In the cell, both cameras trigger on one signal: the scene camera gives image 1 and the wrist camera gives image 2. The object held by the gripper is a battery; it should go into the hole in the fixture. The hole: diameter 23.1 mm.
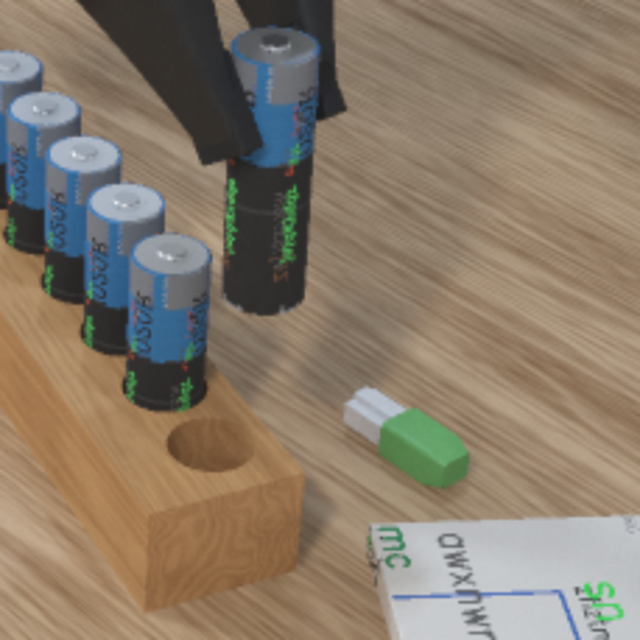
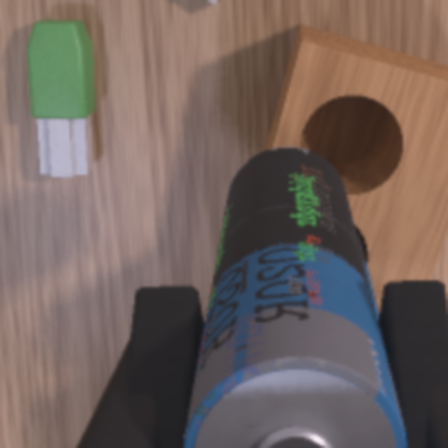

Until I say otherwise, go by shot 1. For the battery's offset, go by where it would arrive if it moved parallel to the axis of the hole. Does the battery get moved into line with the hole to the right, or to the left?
left
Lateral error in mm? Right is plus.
11 mm
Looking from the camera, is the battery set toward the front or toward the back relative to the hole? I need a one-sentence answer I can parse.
It is set toward the back.
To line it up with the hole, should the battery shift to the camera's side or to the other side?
the camera's side
